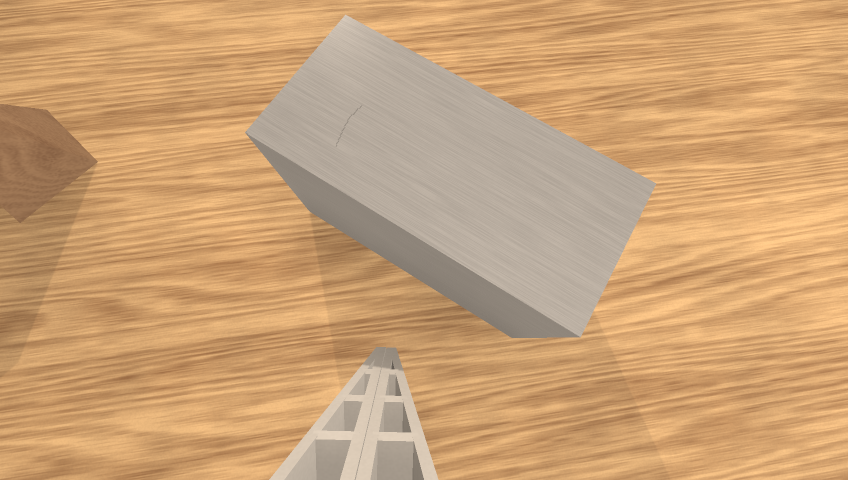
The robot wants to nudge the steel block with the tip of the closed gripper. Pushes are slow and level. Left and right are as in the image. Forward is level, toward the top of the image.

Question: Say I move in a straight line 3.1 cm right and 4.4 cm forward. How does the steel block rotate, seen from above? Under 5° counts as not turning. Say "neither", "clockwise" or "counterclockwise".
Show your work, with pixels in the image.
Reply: The push goes from (386, 357) to (467, 243).
In the image, it goes mostly up.
The center of mass is at (441, 200). Projected to the push's height, it's at (440, 207).
The push's line passes right of the center of mass.
Pushing up, right of the center of mass, turns it counterclockwise.
Answer: counterclockwise

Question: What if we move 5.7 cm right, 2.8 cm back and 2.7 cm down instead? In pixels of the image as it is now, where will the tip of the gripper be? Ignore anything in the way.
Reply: (523, 424)

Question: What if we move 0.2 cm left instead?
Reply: (381, 357)

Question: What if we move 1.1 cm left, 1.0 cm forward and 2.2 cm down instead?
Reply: (365, 330)
